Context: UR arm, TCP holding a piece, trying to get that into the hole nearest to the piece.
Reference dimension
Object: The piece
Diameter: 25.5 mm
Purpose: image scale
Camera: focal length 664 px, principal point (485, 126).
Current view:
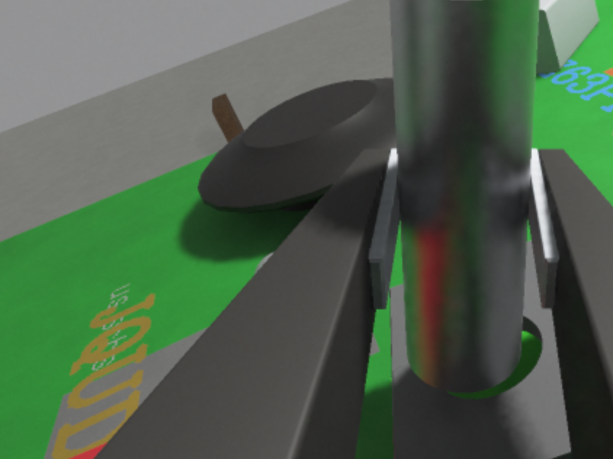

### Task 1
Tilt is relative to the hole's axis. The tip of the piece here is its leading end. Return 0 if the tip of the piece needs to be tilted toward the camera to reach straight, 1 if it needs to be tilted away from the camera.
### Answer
0

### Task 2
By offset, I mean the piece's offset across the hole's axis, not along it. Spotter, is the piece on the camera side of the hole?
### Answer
Yes

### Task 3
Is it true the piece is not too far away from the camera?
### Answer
Yes

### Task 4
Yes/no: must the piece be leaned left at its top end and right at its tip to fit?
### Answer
yes

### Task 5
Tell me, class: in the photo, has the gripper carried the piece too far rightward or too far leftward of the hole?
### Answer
It has carried it too far leftward.
